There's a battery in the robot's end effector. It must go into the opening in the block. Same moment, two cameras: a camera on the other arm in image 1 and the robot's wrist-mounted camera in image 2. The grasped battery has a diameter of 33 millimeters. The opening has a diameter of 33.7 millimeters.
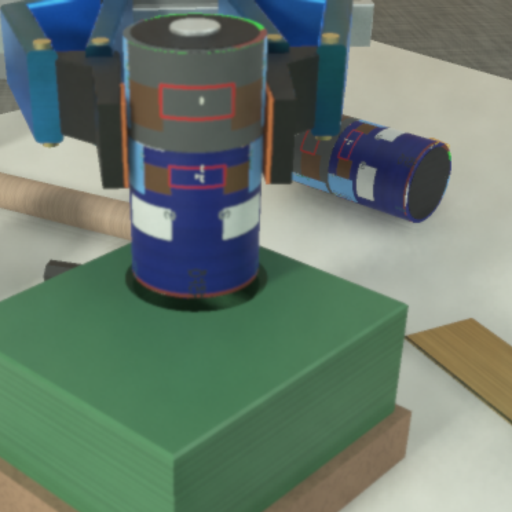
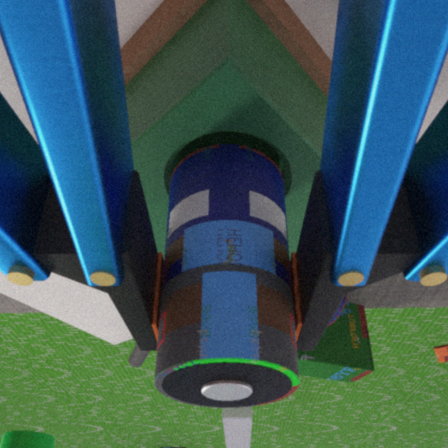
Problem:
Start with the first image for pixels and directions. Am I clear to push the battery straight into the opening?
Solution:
Yes. It's lined up and straight, so push it straight in.

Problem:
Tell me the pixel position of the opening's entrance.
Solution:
(196, 276)

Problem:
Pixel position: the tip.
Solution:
(195, 268)

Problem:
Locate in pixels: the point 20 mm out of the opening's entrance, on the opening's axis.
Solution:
(196, 206)

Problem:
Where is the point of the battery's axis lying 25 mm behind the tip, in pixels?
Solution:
(195, 178)

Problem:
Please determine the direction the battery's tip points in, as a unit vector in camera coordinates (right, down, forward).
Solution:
[0.00, 0.83, 0.55]

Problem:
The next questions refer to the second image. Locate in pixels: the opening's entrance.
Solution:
(227, 182)

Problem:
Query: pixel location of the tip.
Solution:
(226, 188)

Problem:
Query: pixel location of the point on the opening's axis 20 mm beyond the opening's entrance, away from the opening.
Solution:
(227, 237)

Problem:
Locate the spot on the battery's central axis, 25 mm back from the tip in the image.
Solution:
(226, 258)

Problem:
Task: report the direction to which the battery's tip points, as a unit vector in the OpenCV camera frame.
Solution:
[0.00, -0.88, 0.48]

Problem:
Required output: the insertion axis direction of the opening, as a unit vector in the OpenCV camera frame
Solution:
[0.00, -0.88, 0.48]

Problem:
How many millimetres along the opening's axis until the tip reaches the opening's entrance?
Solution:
2 mm

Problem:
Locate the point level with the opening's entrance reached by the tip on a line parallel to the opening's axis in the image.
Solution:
(226, 182)

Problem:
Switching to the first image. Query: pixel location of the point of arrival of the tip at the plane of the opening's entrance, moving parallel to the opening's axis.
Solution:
(195, 275)
